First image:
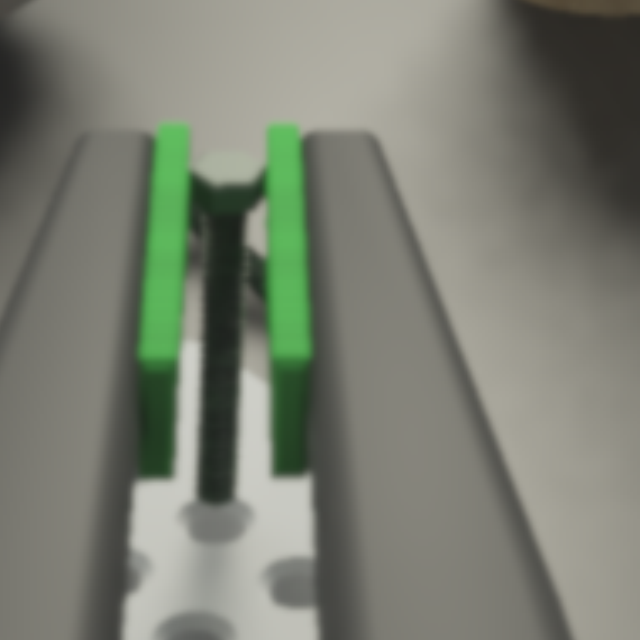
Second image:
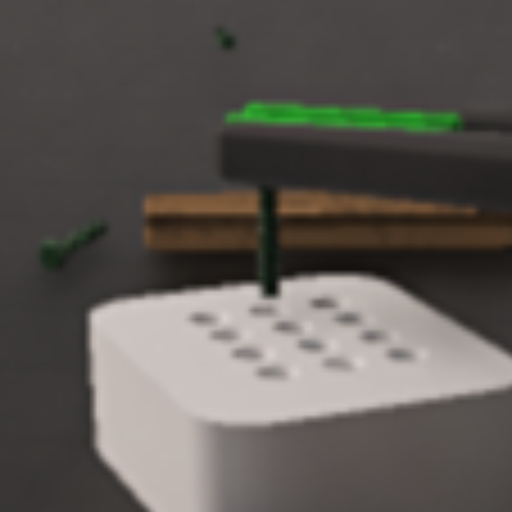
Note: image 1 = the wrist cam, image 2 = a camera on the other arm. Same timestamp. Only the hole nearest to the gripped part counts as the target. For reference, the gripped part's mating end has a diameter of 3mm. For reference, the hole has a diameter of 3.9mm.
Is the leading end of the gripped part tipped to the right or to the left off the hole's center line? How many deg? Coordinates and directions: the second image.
1° left

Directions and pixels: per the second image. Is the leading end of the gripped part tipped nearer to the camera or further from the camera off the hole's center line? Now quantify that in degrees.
1° nearer

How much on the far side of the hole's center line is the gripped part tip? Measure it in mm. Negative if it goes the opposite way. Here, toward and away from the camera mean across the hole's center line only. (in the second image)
-0.1

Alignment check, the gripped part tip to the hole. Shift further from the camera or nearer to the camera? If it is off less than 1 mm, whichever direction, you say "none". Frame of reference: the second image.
none

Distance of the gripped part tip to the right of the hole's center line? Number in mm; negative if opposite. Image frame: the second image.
+0.2

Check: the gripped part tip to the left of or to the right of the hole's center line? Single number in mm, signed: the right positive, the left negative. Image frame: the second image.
+0.2
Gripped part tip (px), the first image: [215, 494]
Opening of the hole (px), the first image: [216, 519]
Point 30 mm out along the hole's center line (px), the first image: [222, 84]
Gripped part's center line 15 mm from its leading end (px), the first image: [224, 280]
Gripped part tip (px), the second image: [270, 296]
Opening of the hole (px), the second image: [269, 310]
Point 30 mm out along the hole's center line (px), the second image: [262, 79]
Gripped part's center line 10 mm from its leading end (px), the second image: [269, 221]
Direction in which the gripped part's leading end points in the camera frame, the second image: [-0.01, 0.94, 0.35]
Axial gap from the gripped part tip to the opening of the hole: 1.9 mm
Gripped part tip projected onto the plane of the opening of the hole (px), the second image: [270, 310]
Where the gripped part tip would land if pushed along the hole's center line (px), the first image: [215, 521]
